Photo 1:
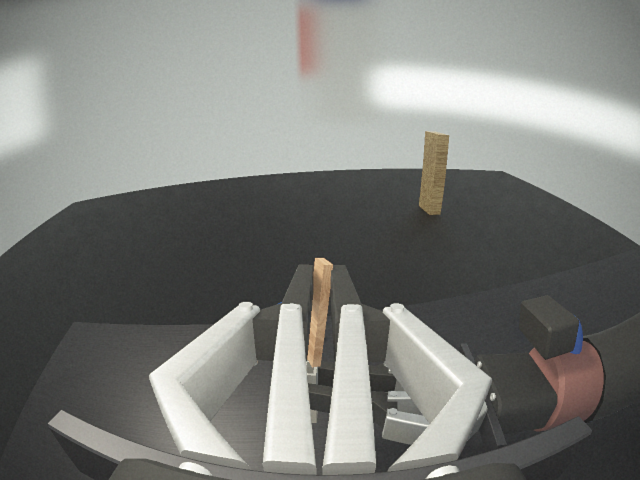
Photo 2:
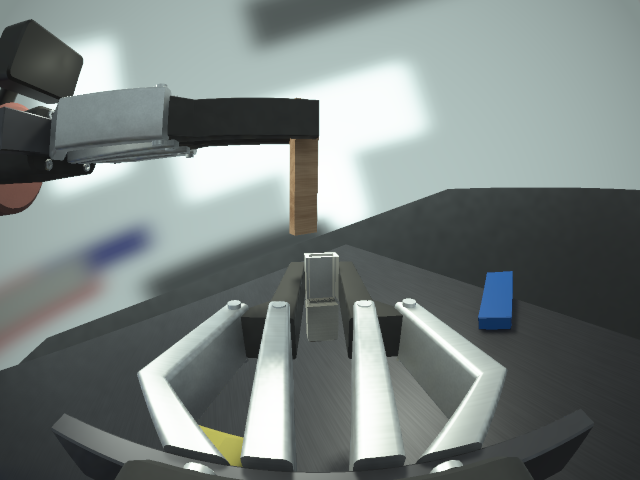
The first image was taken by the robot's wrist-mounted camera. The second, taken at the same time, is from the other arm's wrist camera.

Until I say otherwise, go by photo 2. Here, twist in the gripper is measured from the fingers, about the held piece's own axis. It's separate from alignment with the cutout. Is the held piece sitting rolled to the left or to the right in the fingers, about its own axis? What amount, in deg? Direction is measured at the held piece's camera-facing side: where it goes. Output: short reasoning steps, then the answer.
Across its leading end, its midline runs from [292, 234] to [314, 231]
Square in the fingers, that would run from [290, 233] to [316, 232]
So it's rolled about 22° to the right
Final answer: right, 22°
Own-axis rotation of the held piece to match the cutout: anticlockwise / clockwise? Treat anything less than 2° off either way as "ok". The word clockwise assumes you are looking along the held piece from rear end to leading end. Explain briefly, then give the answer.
Across its leading end, its midline runs from [292, 234] to [314, 231]
Matched to the cutout, that would run from [290, 233] to [316, 232]
So it's rolled about 26° anticlockwise
Final answer: clockwise
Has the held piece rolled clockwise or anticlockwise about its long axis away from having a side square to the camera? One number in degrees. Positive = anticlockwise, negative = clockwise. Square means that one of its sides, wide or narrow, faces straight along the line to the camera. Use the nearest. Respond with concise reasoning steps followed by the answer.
Across its leading end, its midline runs from [292, 234] to [314, 231]
Square to the camera, that would run from [290, 232] to [316, 232]
So it's rolled about 31° anticlockwise
Final answer: 31
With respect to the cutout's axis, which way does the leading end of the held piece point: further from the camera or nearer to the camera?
further
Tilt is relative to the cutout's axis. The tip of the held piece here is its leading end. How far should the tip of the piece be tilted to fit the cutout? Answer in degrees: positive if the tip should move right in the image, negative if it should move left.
+2°
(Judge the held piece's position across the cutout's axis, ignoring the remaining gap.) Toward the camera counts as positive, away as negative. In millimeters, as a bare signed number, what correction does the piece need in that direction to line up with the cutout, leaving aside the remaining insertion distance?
-3.8
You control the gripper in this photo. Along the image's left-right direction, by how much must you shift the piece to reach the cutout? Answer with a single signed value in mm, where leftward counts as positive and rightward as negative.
-8.4 mm
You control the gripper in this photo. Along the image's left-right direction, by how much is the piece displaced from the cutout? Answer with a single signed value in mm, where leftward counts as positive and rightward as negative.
+8.4 mm
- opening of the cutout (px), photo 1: [310, 367]
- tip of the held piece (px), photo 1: [312, 360]
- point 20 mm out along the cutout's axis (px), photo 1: [309, 341]
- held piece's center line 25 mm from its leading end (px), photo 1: [316, 324]
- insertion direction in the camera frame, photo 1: [0.00, 0.98, 0.20]
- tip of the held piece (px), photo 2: [303, 232]
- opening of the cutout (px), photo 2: [321, 255]
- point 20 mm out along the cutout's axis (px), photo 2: [320, 214]
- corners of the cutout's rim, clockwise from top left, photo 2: [308, 254], [332, 253], [334, 255], [309, 256]
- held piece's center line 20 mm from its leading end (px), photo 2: [303, 190]
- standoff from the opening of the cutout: 11.9 mm
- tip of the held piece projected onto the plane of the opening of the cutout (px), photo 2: [303, 257]
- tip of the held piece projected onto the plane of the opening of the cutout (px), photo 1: [313, 376]
